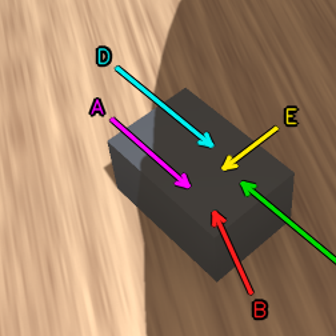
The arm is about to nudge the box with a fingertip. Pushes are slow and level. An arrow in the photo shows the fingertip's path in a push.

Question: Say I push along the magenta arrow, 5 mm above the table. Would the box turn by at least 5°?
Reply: No.
